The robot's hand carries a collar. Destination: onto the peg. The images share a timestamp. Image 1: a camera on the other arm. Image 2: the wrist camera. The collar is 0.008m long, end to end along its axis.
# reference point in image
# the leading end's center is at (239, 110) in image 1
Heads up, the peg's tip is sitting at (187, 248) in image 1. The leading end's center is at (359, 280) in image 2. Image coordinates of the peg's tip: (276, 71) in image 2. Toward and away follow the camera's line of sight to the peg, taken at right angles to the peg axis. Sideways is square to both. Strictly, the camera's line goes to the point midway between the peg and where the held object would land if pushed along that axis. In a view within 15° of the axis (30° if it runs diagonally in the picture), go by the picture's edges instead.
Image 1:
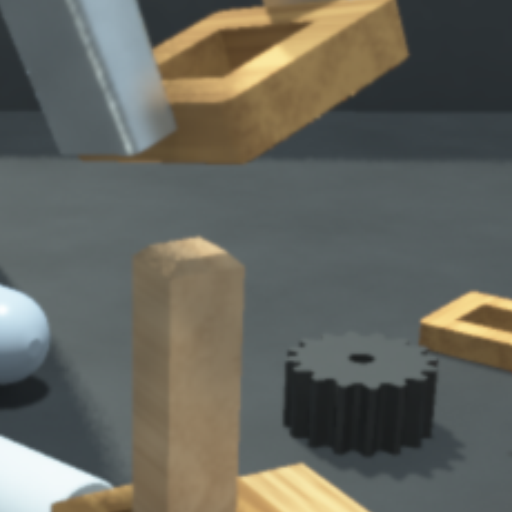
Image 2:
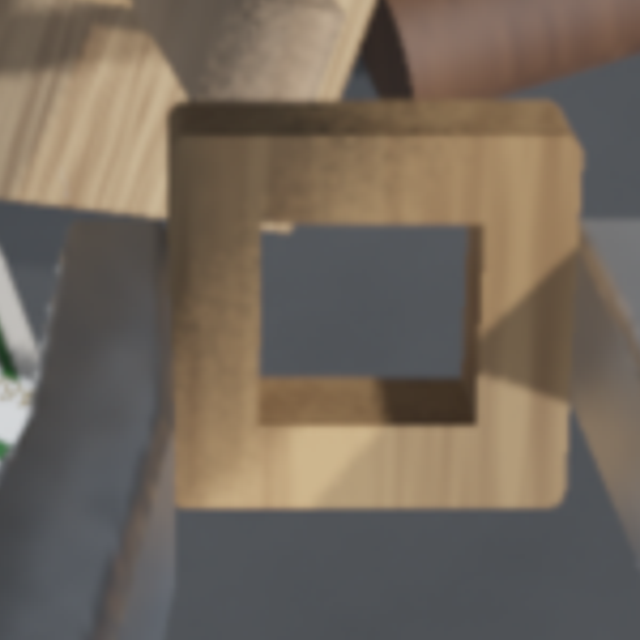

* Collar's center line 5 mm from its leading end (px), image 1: (228, 73)
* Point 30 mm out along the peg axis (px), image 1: (191, 29)
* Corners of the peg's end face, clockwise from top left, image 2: (250, 25), (330, 38), (302, 115), (222, 104)
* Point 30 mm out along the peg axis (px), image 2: (404, 260)
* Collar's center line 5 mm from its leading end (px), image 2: (366, 308)
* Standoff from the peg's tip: 20.6 mm
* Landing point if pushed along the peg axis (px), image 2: (277, 150)
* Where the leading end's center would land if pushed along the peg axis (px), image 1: (234, 261)
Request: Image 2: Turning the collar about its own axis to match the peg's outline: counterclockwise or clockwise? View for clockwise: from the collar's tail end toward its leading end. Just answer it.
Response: Clockwise
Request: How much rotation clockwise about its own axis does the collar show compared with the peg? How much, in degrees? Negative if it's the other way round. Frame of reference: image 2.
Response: -16
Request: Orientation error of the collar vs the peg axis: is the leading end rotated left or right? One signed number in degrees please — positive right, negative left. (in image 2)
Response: 8
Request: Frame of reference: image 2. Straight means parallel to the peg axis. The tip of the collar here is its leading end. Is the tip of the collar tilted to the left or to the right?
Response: The tip is tilted to the right.
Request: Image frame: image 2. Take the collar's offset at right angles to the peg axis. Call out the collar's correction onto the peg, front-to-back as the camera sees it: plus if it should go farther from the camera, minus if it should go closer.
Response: -7.5 mm
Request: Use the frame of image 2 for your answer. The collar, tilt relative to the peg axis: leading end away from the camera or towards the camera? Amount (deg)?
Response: Away, 16°
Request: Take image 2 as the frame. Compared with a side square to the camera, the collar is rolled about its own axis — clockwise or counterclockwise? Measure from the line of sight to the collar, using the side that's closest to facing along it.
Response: Clockwise
